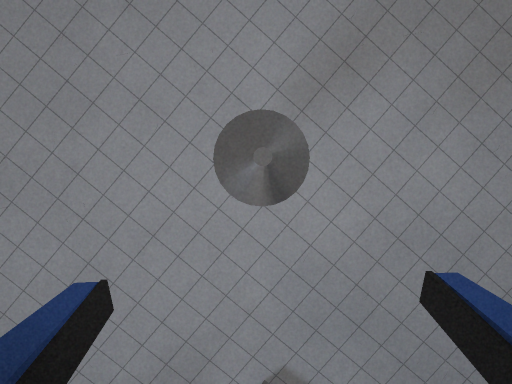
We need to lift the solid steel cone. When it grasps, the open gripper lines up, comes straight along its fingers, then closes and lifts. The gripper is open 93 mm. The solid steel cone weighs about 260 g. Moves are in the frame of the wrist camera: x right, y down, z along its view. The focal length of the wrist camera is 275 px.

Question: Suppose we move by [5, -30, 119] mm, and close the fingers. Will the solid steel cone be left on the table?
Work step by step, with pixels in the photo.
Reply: Open fingertips: [204, 191] and [330, 189]
Their height above the table: 8 mm
Way in: clear.
The fingers overlap it by 2 mm from their tips.
They meet a corner or a slope.
That's too steep for friction to hold.
Answer: Yes.
